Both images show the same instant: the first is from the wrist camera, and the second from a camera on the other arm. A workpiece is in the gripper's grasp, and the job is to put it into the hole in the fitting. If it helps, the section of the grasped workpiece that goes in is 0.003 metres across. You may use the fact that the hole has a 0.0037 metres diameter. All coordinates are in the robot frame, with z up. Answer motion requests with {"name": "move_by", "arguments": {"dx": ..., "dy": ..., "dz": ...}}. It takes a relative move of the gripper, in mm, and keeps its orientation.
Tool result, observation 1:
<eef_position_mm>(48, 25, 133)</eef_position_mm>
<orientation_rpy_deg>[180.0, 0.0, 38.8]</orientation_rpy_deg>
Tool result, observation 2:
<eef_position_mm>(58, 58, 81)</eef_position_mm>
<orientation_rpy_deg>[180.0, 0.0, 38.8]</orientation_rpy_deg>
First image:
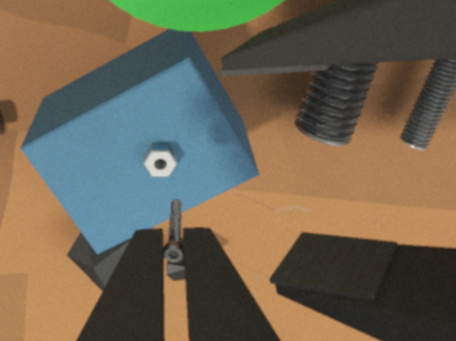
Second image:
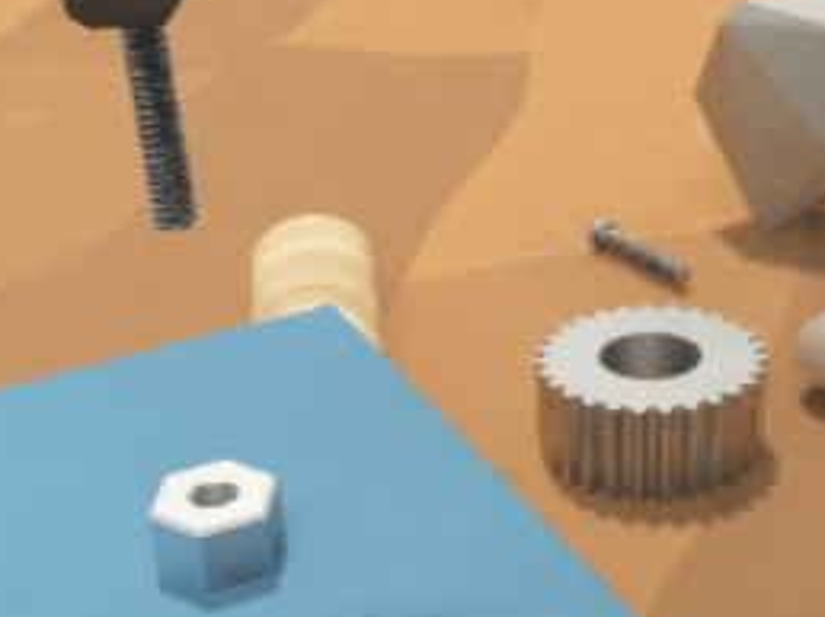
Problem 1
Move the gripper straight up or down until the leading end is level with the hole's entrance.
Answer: {"name": "move_by", "arguments": {"dx": 0, "dy": 0, "dz": -23}}
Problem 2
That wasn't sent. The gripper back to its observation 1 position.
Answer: {"name": "move_by", "arguments": {"dx": -10, "dy": -33, "dz": 52}}
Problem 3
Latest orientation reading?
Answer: [180.0, 0.0, 38.8]
